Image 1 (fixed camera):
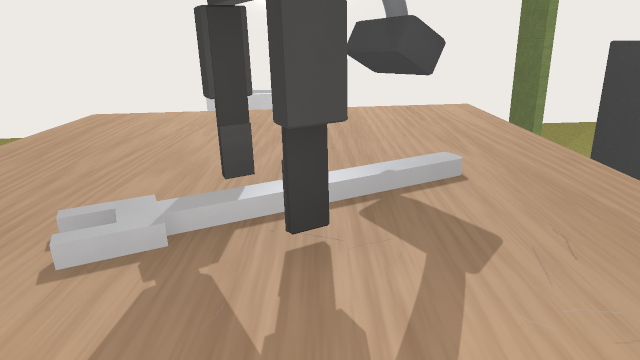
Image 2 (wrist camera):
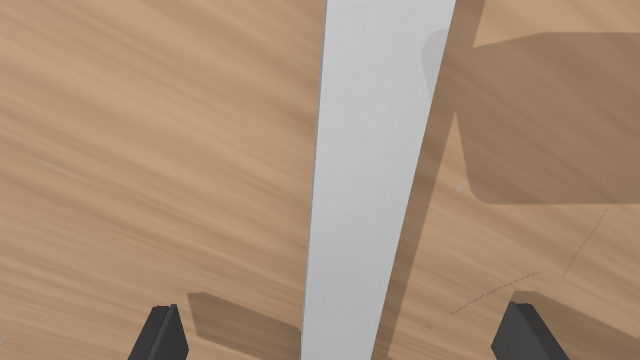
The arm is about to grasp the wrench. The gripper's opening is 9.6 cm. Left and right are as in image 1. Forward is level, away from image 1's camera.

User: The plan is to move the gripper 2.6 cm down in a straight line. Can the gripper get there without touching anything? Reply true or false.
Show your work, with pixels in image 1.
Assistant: Path of the gripper's tip: (267, 197) to (270, 237)
Height above the table: 0.7 cm to -1.9 cm
After 0.7 cm, a finger hits the table at (324, 235).
Answer: false
